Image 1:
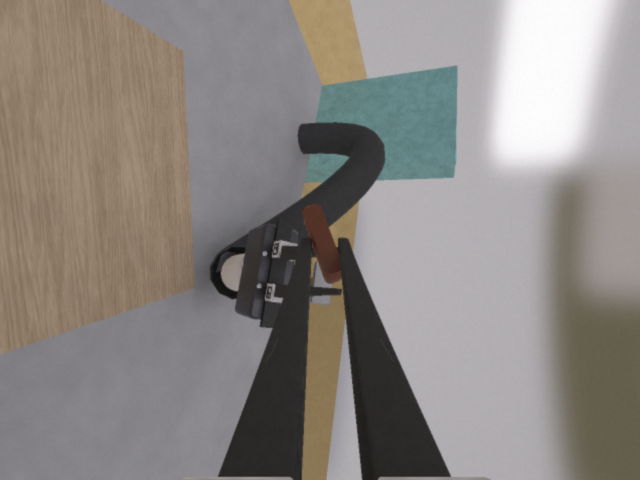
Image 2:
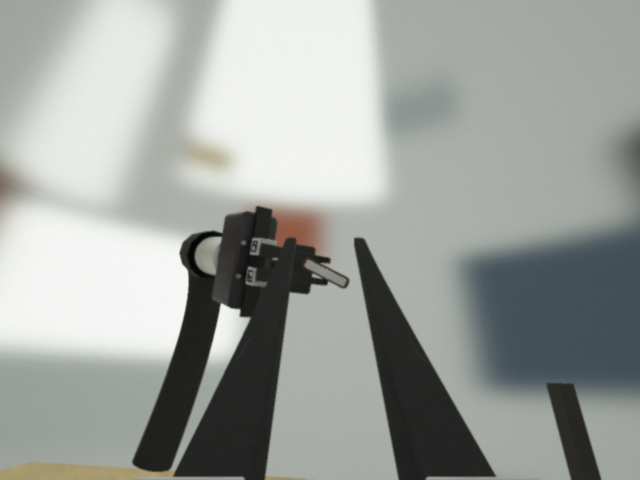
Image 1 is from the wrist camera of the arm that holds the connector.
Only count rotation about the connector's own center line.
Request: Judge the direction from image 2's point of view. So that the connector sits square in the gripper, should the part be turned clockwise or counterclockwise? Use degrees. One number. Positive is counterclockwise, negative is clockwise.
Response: 19

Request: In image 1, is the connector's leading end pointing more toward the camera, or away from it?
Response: away

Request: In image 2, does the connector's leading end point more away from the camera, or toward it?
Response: toward
